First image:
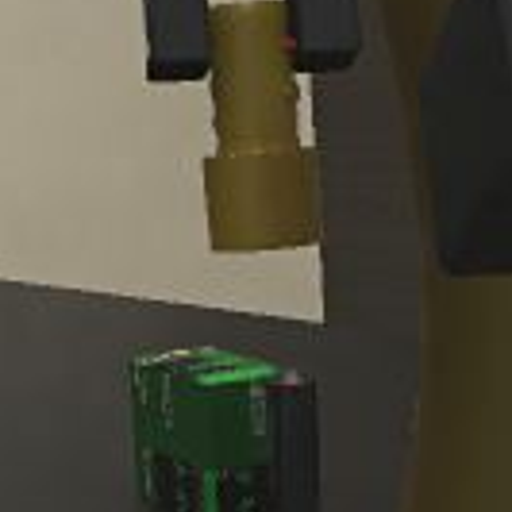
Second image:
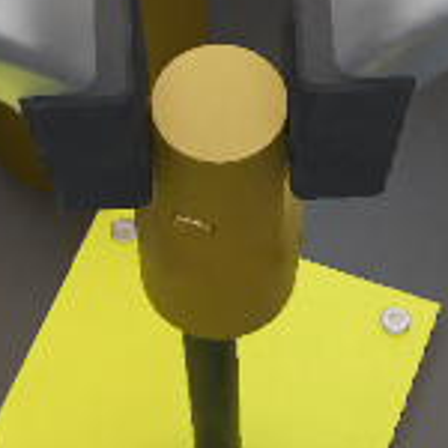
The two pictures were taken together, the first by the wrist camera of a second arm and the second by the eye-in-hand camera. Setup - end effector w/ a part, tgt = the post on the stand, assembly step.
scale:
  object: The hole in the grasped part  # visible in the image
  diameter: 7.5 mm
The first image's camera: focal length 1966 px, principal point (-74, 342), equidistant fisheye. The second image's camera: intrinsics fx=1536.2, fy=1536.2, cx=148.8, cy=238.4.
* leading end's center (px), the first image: (267, 246)
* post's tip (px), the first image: (291, 369)
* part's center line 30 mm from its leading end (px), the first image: (247, 37)
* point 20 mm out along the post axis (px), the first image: (283, 228)
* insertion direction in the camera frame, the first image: [0.08, 0.98, 0.18]
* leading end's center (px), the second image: (218, 267)
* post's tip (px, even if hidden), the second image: (205, 279)
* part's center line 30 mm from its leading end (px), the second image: (219, 130)
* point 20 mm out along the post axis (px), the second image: (199, 192)
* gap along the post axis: 16.6 mm
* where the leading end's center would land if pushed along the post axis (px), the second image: (222, 335)
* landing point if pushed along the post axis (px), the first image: (273, 360)
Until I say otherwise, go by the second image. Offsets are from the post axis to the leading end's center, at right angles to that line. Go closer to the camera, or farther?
Farther.
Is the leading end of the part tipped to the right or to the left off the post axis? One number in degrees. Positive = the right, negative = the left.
-1
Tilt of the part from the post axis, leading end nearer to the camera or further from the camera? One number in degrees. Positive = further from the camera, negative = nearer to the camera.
4
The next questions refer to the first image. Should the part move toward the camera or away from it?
toward
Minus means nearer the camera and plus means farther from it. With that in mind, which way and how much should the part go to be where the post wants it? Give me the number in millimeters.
-7.2 mm
